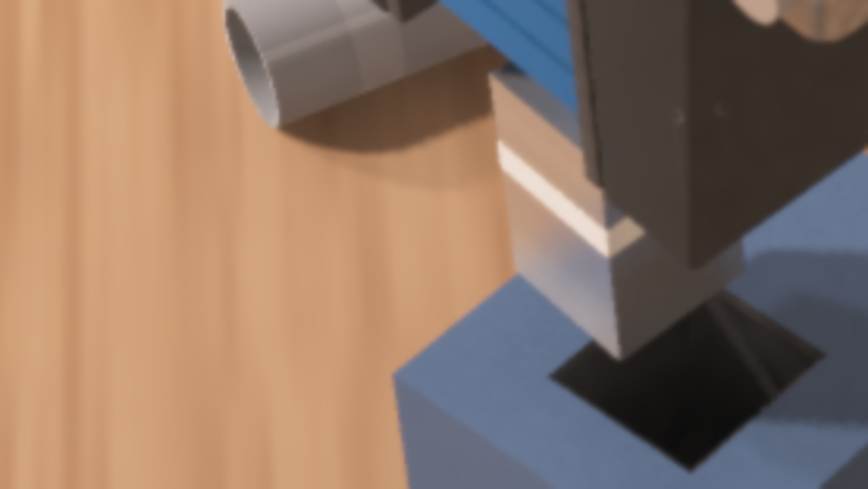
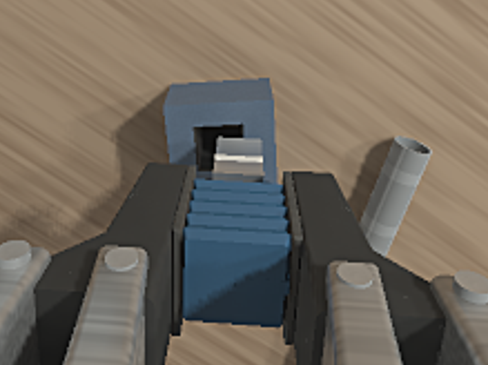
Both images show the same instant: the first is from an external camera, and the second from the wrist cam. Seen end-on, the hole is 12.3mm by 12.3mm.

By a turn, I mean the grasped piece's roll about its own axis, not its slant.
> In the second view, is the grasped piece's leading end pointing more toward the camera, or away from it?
away
